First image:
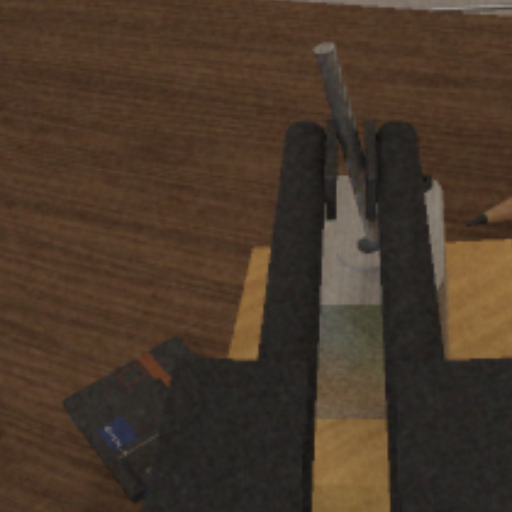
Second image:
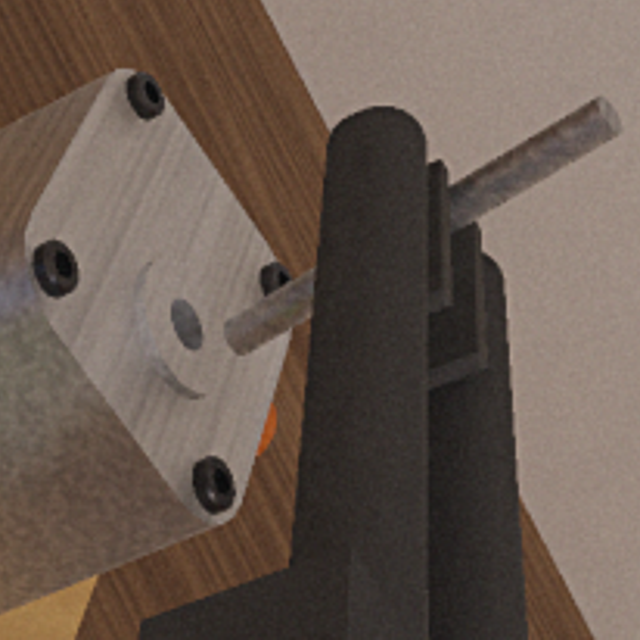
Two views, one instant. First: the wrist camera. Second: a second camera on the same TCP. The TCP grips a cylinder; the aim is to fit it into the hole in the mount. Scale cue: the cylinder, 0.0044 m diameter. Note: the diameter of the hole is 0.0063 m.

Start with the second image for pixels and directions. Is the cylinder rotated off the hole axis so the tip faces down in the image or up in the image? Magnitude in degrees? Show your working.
Tip at (236, 337)
50 mm back along its center line: (599, 121)
If it were straight, that would be at (629, 162)
The difference has a component of 49.9 px up in the image
At about 9.95 px/mm, that's 49.9 / 9.95 = 5.0 mm
Its tail end leans asin(5.0 / 50) = 6° that way, so its tip points down in the image
=> 6° down

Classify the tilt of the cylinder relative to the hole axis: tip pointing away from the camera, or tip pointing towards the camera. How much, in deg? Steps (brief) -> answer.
If it were straight, the cylinder would be seen about 62° from end-on
It's seen about 59° from end-on
Its tail end leans 62 - 59 = 3° towards the camera, so its tip points away from the camera
=> 3° away

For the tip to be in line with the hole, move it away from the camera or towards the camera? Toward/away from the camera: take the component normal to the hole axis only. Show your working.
The second image: tip at (236, 337), hole at (186, 324)
The first image: tip at (375, 234), hole at (369, 244)
Let g be the gap along the axis, d the offset away from the second image's camera, and s the offset downward in the second image
s ≈ 3.6 mm
In the second image it looks 4.6 mm out along the axis: 0.87 g + 0.49 d = 4.6
In the first image it looks 1.6 mm across the axis (right is positive): 0.58 d + 0.82 s = 1.6
Solving: g = 6.6 mm, d = -2.3 mm
=> Away

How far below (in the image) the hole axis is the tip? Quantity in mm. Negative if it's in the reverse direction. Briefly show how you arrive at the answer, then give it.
Tip at (236, 337), hole at (186, 324)
Gap along the axis ≈ 6.6 mm
Pushed straight in, it lands at (189, 358)
Its miss has a component of 32.3 px down in the image
Scale that way ≈ 9.03 px/mm
Offset = 32.3 / 9.03 = 3.6 mm
=> 3.6
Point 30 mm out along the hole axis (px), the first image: (357, 145)
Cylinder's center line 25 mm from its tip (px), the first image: (352, 150)
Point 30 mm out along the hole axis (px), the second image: (407, 224)
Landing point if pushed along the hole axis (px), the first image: (377, 254)
